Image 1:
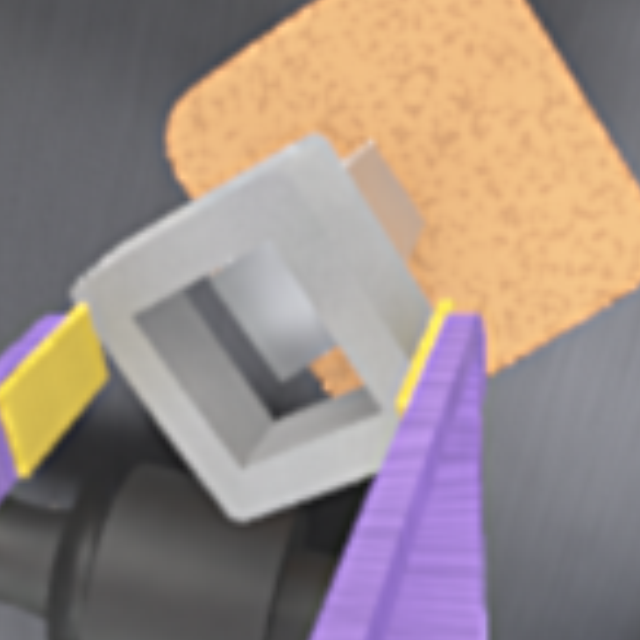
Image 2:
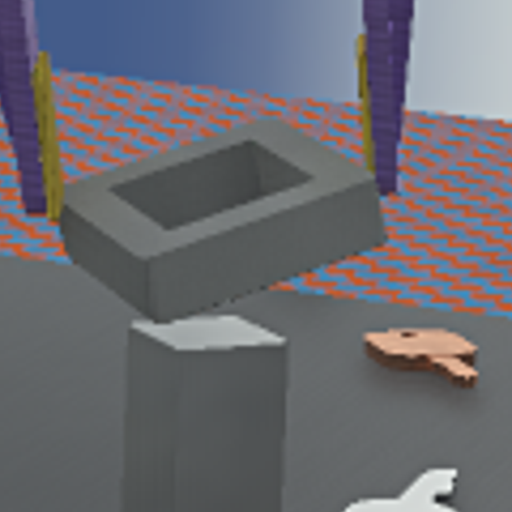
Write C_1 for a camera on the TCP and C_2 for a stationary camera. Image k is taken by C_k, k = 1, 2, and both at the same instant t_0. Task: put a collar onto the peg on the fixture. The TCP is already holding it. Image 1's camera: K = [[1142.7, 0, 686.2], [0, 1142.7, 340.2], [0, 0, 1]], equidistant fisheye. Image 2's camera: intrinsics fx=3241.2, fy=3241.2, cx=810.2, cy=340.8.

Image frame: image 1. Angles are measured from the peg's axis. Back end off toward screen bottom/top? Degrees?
Toward screen bottom, 11°
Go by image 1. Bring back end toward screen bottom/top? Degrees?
Toward screen top, 11°
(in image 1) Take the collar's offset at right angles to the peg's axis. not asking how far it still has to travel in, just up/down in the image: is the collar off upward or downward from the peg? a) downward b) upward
b
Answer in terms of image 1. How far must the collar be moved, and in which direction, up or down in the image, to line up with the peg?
1 mm down
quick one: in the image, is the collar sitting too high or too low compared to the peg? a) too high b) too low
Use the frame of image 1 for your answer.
a
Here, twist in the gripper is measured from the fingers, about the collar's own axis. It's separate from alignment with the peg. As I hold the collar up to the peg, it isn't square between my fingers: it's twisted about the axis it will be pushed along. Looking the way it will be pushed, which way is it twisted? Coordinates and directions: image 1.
Counterclockwise
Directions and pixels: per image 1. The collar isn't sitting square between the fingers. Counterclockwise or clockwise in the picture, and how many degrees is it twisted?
Counterclockwise, 26°
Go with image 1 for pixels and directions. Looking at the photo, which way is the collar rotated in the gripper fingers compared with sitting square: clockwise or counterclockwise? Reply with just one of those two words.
counterclockwise
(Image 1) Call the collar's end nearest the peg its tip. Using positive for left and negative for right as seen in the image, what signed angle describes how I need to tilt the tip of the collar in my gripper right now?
13°
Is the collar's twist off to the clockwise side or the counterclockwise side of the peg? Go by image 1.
clockwise
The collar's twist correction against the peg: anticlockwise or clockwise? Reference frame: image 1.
The twist correction is anticlockwise.
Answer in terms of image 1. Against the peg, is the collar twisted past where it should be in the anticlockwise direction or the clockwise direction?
clockwise
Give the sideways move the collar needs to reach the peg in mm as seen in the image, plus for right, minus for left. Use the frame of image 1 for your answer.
-2 mm
